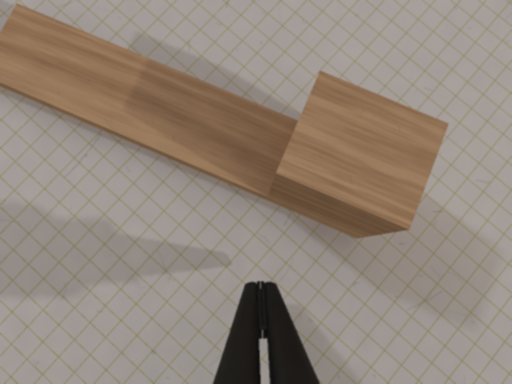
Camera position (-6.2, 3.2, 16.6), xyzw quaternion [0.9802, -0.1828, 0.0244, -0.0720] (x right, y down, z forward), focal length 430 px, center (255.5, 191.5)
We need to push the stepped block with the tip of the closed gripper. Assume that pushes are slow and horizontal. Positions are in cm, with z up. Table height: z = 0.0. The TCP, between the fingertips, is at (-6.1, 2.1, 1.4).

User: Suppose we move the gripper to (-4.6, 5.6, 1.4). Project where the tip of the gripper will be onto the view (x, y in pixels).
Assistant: (263, 176)

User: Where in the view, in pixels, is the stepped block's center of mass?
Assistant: (262, 142)

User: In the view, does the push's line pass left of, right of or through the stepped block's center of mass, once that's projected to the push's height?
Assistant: Through it

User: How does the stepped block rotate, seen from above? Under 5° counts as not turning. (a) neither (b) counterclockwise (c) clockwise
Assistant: a
